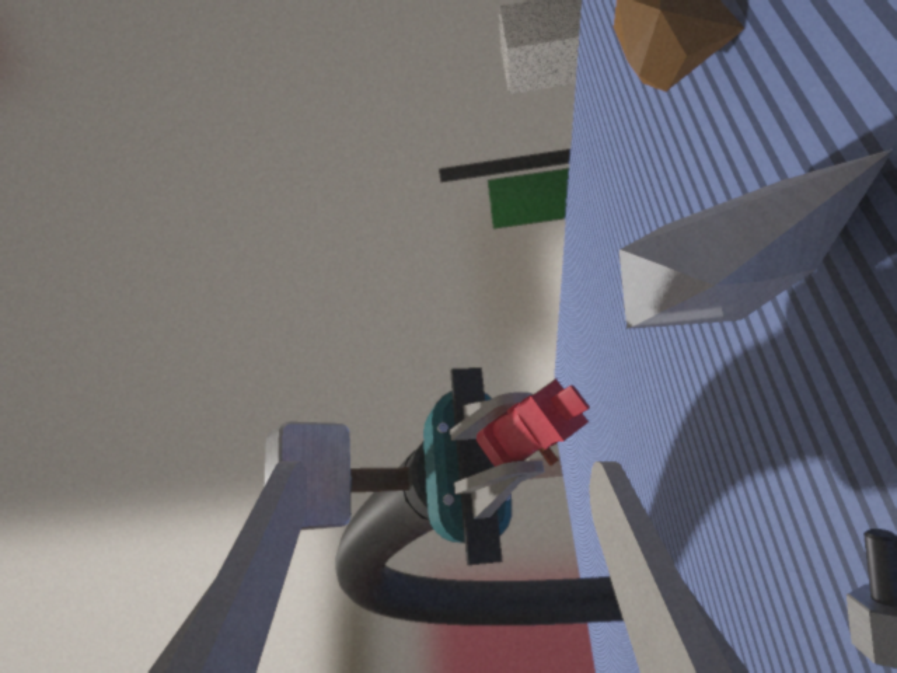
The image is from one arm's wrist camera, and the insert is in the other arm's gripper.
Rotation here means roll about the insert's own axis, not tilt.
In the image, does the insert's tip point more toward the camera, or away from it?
Toward

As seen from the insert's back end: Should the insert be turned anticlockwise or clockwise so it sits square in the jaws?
Anticlockwise
